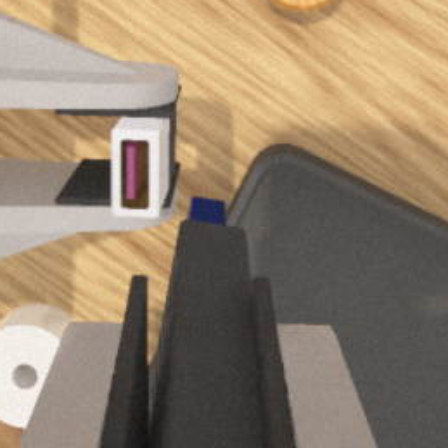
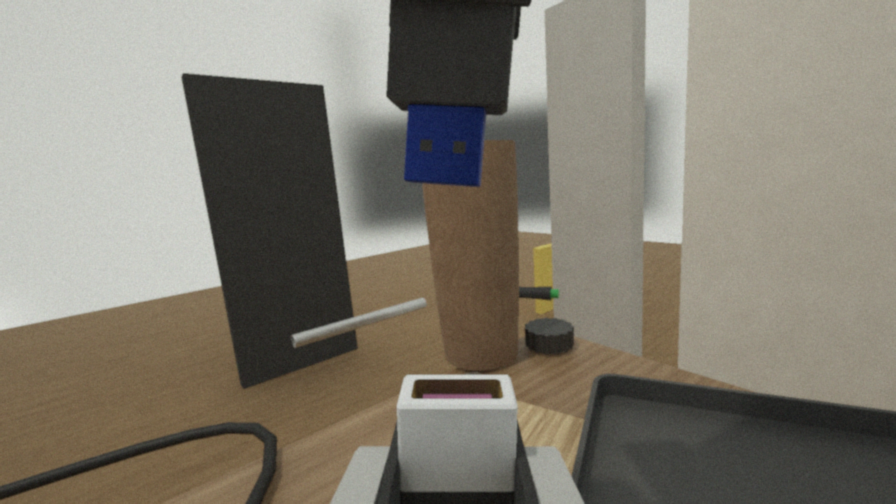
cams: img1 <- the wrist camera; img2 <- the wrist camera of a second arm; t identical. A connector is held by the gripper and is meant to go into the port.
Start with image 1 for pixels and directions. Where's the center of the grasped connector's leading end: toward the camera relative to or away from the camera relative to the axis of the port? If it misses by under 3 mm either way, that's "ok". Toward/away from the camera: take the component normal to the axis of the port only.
toward
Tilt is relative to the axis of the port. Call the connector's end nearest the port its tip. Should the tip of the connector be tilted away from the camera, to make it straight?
Yes
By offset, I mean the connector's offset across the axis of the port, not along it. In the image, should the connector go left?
Yes
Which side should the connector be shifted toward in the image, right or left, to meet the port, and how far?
Left, 12.7 mm
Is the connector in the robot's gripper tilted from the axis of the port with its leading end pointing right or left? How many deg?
left, 6°
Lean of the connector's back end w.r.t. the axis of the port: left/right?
right
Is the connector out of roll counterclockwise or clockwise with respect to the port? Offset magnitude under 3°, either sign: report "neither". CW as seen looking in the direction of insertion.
clockwise
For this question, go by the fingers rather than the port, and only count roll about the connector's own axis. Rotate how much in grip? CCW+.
+9°
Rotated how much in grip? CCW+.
-9°
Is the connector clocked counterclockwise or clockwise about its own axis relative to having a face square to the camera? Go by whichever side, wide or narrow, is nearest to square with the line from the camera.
clockwise
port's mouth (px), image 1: (134, 174)
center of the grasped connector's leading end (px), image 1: (200, 238)
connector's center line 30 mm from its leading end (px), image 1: (198, 414)
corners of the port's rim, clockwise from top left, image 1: (120, 139), (149, 140), (149, 209), (120, 208)
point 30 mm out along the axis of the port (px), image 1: (92, 256)
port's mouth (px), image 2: (457, 388)
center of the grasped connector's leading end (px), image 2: (442, 184)
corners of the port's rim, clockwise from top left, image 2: (414, 379), (500, 379), (504, 399), (410, 399)
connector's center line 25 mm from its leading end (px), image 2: (454, 21)
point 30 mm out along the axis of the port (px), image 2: (457, 172)
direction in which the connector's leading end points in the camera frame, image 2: [-0.08, 0.99, 0.11]
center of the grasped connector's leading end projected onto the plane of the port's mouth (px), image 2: (443, 345)
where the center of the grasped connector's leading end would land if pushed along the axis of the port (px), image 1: (215, 165)
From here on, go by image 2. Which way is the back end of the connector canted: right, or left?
It's canted right.
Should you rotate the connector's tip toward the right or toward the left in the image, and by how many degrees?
Toward the right, 4°
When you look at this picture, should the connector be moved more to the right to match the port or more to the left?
right
